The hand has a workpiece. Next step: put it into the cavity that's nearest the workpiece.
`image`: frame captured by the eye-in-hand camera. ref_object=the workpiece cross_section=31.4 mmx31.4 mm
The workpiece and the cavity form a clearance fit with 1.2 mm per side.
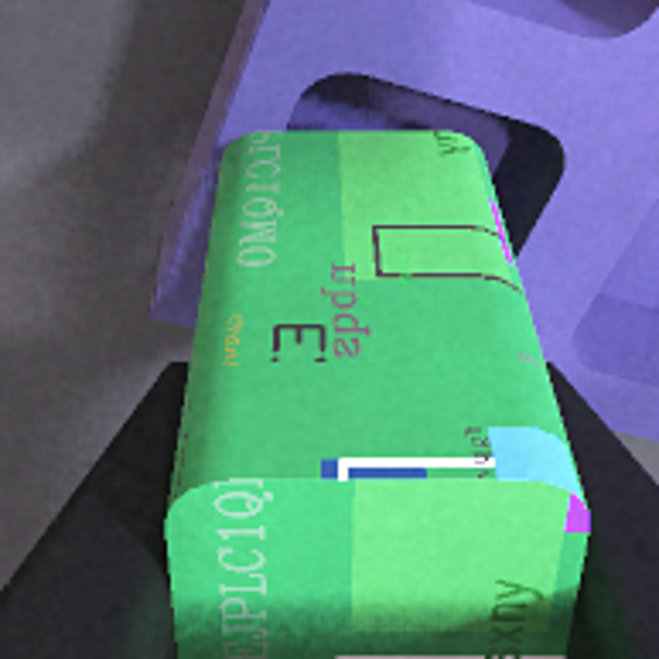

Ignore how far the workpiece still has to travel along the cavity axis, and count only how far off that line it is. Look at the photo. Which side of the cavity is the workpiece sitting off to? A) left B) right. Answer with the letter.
A

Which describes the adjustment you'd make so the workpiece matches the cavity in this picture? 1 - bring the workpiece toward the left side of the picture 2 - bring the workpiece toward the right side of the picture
2

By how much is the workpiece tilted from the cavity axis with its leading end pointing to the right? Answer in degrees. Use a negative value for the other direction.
1

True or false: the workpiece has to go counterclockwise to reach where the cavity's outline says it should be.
False.

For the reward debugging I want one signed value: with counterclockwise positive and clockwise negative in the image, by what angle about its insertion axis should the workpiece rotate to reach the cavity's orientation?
-19°

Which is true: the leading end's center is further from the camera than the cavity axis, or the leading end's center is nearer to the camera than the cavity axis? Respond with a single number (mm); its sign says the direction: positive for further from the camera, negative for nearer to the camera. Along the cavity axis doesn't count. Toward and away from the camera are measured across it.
3.0

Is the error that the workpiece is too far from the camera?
Yes

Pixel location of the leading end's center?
(351, 237)

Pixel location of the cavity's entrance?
(398, 211)

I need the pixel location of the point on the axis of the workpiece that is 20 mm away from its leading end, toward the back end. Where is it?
(359, 375)

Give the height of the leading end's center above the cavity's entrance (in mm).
0.4 mm

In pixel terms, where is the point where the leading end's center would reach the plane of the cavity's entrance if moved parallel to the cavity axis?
(351, 235)
